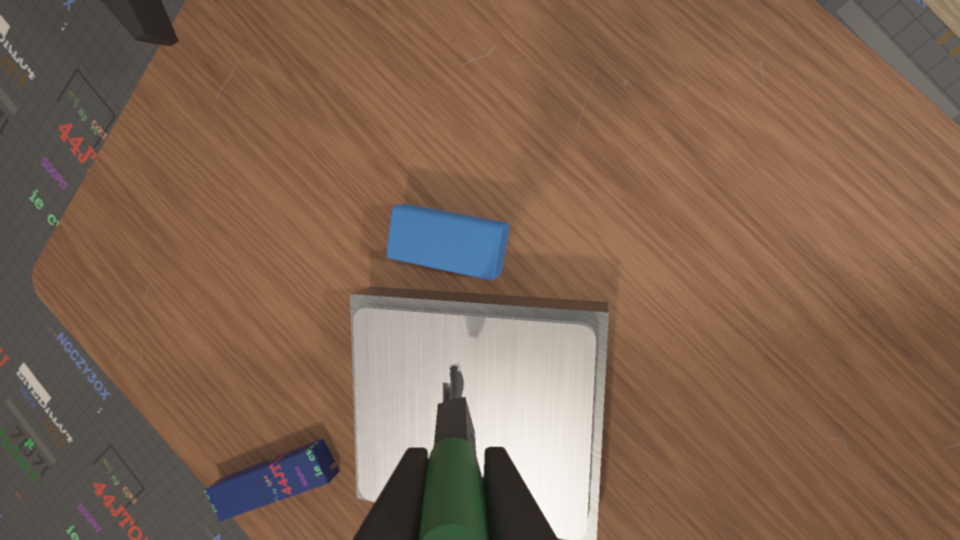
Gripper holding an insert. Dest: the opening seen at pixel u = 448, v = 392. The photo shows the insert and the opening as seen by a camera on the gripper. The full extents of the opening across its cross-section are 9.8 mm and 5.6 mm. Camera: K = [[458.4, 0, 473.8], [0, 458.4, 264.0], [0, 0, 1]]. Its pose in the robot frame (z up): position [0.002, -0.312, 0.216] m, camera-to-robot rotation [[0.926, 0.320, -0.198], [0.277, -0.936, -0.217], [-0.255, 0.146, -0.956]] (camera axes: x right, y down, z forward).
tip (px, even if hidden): (456, 373)
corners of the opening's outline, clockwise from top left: (442, 382), (453, 383), (453, 403), (442, 402)
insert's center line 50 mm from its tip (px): (456, 434)
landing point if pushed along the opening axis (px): (466, 360)
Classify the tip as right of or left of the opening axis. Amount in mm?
right, 9 mm
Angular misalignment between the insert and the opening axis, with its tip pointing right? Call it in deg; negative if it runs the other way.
-17
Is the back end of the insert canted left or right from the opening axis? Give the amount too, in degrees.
right, 17°
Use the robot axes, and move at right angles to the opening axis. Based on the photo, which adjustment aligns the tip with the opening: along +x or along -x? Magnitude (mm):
-x, 4 mm
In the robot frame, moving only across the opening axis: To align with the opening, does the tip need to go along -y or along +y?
-y
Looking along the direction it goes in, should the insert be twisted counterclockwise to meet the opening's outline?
No.
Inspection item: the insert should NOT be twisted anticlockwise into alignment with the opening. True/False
True
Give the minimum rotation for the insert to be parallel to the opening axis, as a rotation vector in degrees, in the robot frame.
[5, -16, 0]
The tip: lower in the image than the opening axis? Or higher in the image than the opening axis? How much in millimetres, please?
higher, 17 mm
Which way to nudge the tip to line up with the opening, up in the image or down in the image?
down
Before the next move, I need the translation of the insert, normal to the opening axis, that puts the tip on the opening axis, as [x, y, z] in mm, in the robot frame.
[-3.9, -18.6, 0.0]
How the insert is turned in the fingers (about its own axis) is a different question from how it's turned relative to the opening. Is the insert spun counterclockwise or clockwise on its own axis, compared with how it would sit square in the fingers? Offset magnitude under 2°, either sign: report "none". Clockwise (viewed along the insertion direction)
counterclockwise
